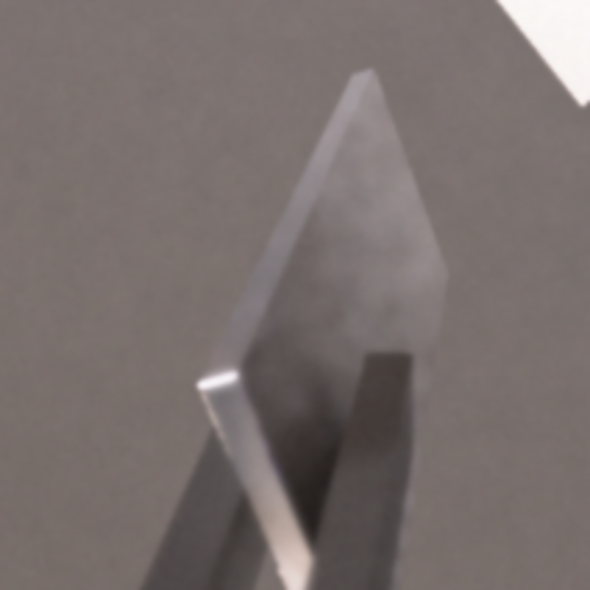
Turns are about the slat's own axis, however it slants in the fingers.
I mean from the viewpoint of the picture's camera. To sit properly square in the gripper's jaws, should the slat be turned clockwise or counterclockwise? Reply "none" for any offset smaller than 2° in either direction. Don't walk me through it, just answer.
Clockwise

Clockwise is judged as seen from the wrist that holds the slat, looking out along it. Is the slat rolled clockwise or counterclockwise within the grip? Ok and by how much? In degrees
20° counterclockwise

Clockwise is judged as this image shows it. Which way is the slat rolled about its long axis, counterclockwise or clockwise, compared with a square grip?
Counterclockwise
